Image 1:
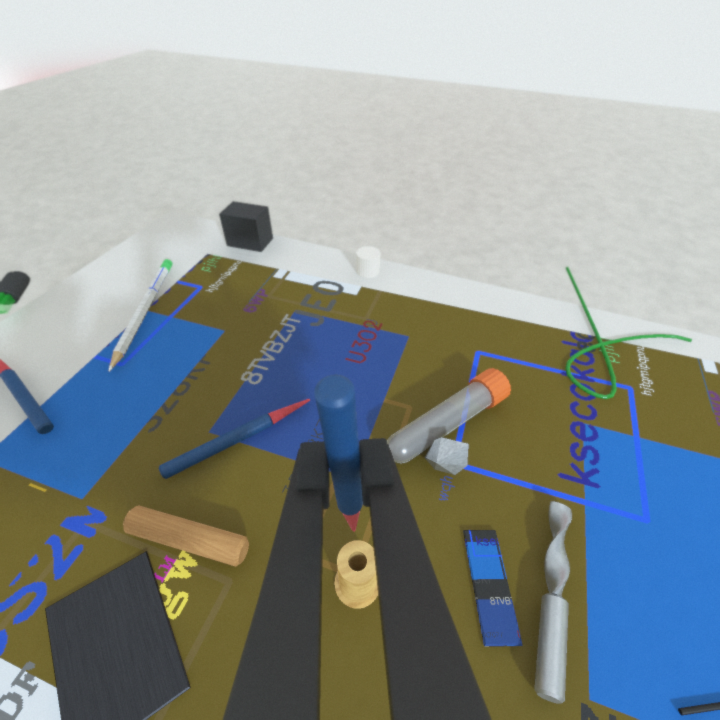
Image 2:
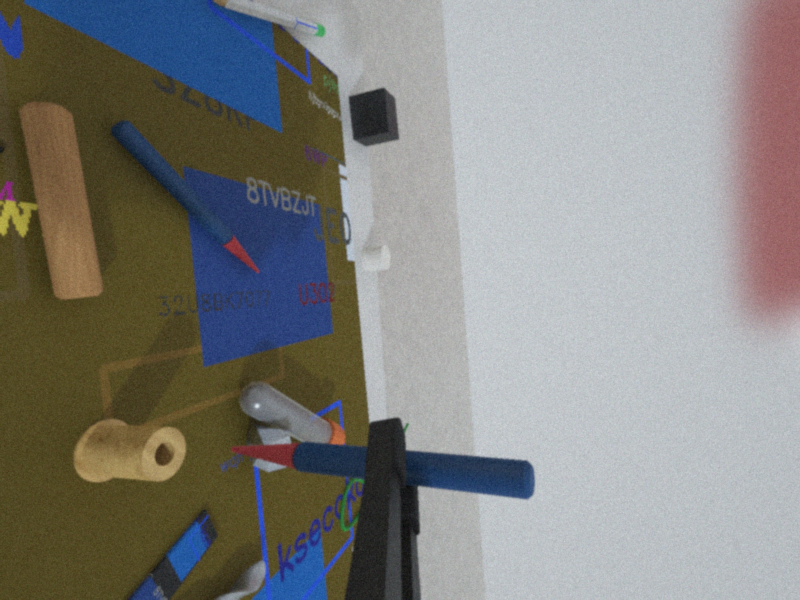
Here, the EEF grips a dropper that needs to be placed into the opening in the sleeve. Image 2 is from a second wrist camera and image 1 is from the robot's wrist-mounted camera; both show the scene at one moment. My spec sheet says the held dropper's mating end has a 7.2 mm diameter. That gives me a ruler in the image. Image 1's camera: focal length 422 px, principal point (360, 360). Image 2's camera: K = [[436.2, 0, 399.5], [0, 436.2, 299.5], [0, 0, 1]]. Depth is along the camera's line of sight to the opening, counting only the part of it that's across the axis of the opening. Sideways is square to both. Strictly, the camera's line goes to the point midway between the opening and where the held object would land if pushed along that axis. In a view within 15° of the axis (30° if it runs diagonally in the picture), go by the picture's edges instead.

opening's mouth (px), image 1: (357, 561)
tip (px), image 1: (353, 529)
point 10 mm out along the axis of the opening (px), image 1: (357, 552)
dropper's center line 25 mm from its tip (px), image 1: (350, 504)
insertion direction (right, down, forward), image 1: [0.00, 0.69, 0.72]
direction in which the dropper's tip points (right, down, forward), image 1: [0.03, 0.63, 0.78]
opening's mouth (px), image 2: (164, 453)
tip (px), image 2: (232, 449)
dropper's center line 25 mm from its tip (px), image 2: (297, 455)
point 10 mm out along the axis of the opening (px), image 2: (188, 455)
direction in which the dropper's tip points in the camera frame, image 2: [-0.90, 0.07, 0.44]
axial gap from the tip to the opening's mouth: 0.0262 m
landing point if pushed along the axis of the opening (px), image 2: (168, 445)
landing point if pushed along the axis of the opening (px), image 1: (354, 555)

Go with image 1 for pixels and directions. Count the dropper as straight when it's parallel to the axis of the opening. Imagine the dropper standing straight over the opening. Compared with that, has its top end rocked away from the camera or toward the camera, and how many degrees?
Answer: Toward the camera, 5.0 degrees.

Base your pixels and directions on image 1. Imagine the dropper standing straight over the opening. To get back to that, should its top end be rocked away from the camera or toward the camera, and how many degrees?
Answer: Away from the camera, 5.0 degrees.

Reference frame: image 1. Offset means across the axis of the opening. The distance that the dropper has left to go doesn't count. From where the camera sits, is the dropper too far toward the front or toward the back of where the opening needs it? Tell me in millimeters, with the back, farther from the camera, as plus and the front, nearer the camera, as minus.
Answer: +2.3 mm

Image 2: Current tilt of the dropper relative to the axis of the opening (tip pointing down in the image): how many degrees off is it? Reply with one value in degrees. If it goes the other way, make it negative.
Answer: -1.9

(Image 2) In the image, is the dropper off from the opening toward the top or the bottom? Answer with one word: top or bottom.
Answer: top
